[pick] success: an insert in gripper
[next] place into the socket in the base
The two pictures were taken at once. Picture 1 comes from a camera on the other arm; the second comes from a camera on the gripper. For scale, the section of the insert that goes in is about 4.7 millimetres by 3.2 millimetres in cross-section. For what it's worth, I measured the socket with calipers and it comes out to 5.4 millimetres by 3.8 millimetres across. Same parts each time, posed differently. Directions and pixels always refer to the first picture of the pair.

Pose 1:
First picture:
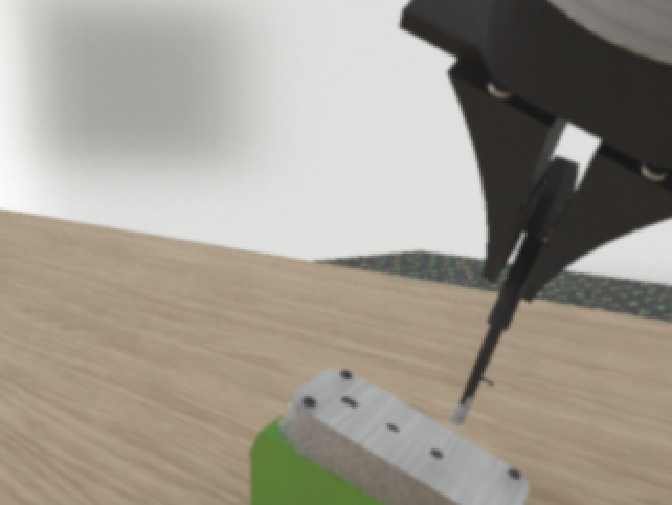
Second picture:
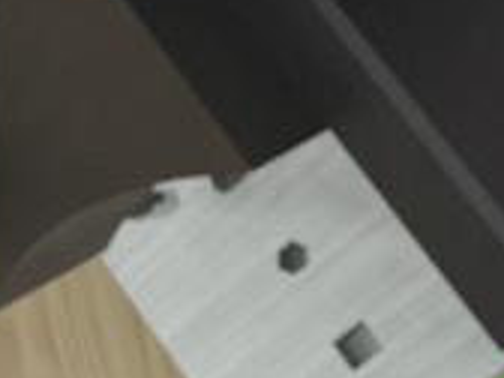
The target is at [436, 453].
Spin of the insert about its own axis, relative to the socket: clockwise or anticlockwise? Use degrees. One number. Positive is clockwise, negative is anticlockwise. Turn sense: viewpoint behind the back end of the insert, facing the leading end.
+15
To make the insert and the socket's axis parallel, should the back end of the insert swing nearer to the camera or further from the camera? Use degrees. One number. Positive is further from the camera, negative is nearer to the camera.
-1
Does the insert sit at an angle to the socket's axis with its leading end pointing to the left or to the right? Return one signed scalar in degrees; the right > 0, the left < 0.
+6
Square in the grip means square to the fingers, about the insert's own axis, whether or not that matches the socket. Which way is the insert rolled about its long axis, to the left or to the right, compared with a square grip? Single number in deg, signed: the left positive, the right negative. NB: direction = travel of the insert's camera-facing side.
+15

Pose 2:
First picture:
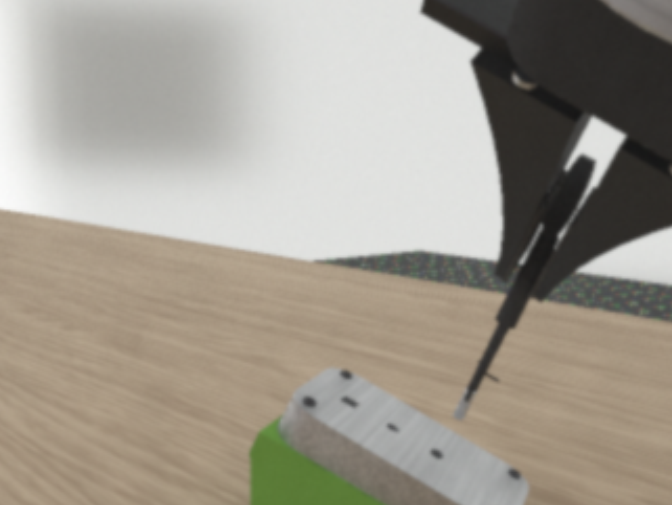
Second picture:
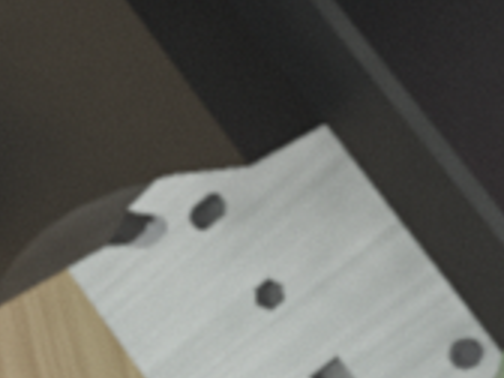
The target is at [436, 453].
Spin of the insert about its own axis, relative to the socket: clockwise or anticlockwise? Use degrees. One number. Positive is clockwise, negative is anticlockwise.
0
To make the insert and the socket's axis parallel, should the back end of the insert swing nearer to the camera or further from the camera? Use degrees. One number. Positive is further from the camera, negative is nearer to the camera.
+4
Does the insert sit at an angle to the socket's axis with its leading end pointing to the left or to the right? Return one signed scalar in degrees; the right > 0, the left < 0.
+2
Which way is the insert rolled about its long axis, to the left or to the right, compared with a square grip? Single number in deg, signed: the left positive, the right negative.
0
